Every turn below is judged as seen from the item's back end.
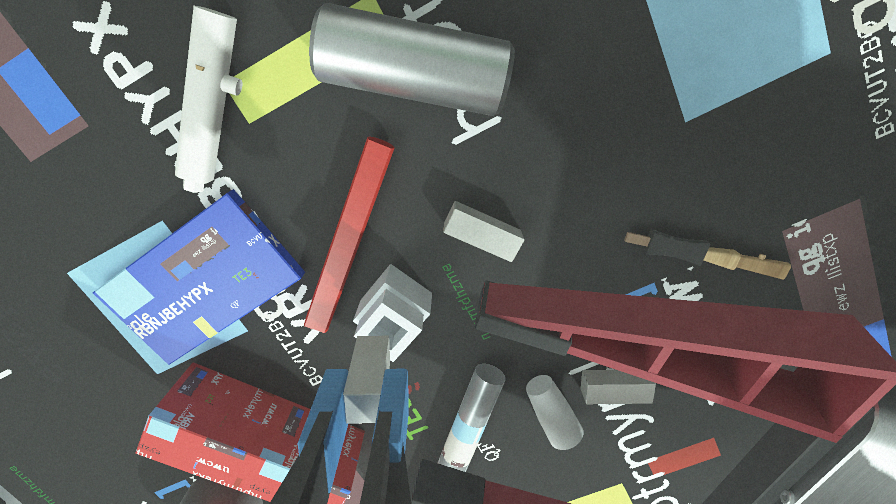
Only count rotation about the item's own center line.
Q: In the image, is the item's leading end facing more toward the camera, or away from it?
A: away
